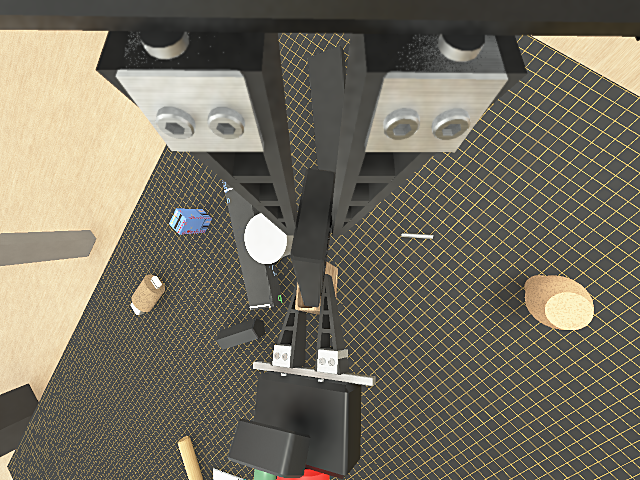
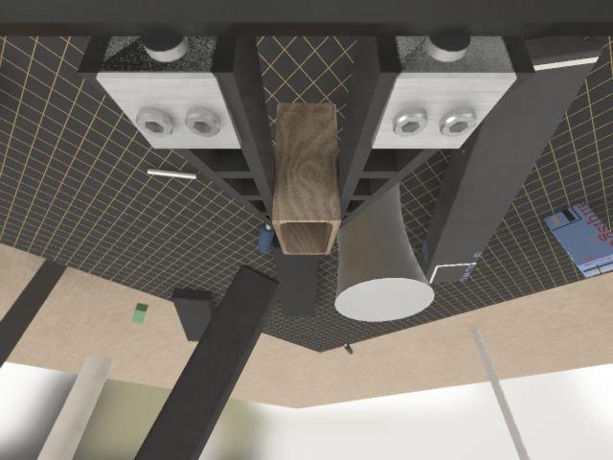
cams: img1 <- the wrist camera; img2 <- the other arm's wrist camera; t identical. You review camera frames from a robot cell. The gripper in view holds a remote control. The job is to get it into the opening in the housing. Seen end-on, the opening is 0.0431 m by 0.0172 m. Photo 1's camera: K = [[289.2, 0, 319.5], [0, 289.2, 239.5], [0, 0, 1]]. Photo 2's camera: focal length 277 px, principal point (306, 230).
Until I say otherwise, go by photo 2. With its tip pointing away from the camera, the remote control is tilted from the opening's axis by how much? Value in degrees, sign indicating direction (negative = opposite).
-3
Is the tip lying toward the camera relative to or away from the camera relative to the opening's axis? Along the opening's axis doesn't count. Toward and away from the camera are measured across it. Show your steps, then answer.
Photo 2: tip at (266, 277), opening at (306, 240)
Photo 1: tip at (314, 282), opening at (307, 282)
Let g be the gap along the axis, d the offset away from photo 2's camera, and s the offset to the right in photo 2
s ≈ -14.2 mm
In photo 2 it looks 12.9 mm out along the axis: 0.96 g + 0.26 d + 0.02 s = 12.9
In photo 1 it looks -2.2 mm across the axis (down is positive): -0.96 d + 0.27 s = -2.2
Solving: g = 14.2 mm, d = -1.7 mm
Answer: toward
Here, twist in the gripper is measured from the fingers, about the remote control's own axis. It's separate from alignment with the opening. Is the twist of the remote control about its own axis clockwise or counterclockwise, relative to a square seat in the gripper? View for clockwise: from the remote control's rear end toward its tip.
clockwise
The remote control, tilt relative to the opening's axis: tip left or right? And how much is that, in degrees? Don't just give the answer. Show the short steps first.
Tip at (266, 277)
50 mm back along its center line: (190, 424)
If it were straight, that would be at (259, 445)
The difference has a component of 72.9 px left
At about 3.35 px/mm, that's 72.9 / 3.35 = 21.8 mm
Its rear end leans asin(21.8 / 50) = 26° that way, so its tip points right
Answer: right, 26°
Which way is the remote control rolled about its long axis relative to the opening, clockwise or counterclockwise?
clockwise
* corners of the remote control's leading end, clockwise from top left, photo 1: (311, 260), (324, 262), (317, 306), (304, 304)
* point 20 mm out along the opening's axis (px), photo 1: (296, 278)
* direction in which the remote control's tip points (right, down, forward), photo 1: [-0.02, 0.34, 0.94]
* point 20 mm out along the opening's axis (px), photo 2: (306, 295)
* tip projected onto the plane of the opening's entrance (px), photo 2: (268, 238)
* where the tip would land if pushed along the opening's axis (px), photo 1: (322, 286)
